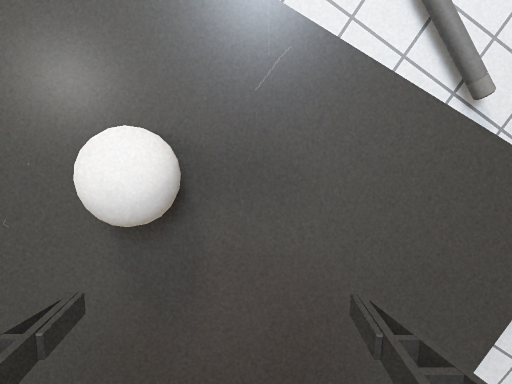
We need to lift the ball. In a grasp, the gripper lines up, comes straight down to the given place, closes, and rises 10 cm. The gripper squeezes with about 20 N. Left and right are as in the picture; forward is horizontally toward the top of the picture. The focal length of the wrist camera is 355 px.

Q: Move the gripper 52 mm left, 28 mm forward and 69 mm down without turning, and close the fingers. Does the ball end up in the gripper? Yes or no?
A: Yes

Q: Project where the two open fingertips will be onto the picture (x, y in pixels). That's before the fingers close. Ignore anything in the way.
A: (42, 195) and (223, 197)
